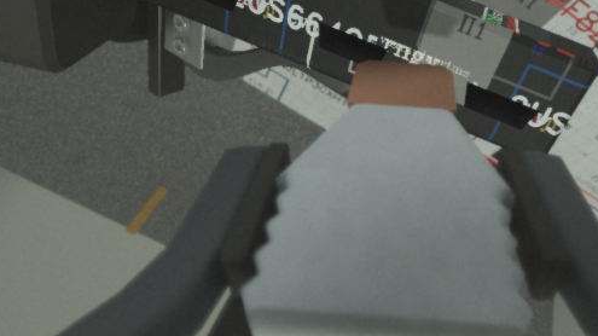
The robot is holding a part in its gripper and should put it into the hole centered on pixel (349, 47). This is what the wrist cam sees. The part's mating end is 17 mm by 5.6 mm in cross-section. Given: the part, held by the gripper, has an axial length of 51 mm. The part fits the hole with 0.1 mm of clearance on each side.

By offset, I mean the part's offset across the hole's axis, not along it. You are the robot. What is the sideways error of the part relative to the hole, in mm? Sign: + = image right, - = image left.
+16 mm
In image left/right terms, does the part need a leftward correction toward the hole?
Yes
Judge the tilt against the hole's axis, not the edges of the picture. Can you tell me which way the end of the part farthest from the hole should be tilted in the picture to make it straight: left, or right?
Left
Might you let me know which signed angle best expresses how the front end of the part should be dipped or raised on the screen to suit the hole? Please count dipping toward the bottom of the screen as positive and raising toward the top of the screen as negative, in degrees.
+9.1°
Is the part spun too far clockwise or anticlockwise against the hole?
anticlockwise
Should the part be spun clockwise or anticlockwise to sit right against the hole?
clockwise
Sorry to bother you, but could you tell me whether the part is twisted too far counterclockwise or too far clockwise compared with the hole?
Counterclockwise
